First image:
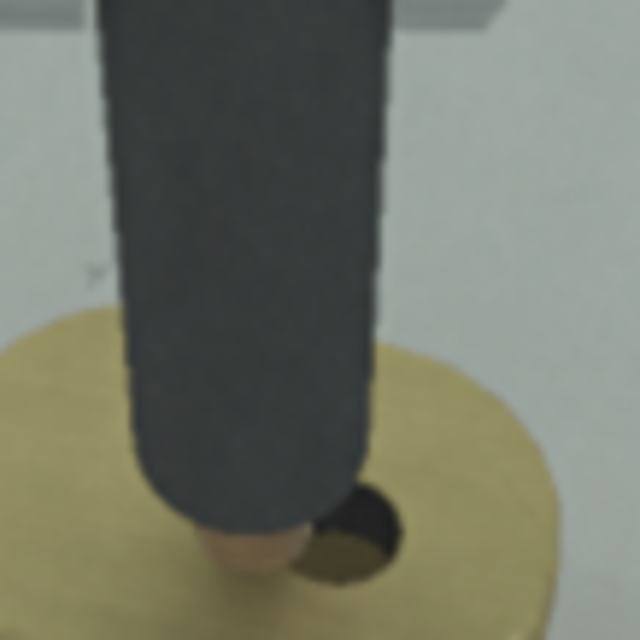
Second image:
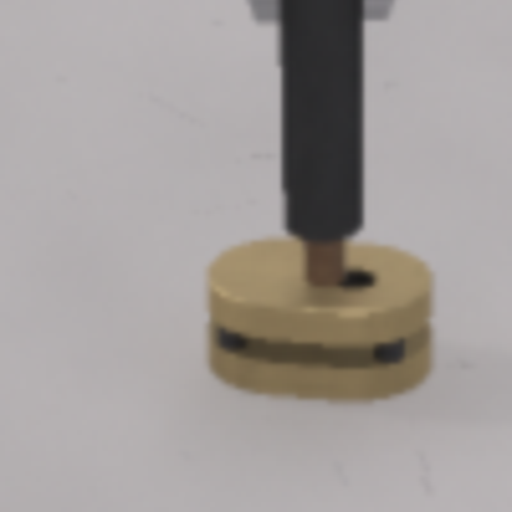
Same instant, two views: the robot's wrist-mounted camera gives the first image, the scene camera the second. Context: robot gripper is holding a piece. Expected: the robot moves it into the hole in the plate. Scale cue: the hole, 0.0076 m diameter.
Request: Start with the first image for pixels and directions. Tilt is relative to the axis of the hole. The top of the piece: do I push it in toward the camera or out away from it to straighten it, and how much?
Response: Out away from the camera, 4 degrees
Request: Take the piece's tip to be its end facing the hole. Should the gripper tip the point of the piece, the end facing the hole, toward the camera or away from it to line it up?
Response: Toward the camera
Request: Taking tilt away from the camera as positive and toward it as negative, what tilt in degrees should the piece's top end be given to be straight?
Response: +4°
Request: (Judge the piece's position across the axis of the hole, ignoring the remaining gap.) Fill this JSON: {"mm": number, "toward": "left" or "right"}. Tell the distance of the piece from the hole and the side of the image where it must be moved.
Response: {"mm": 4.8, "toward": "right"}
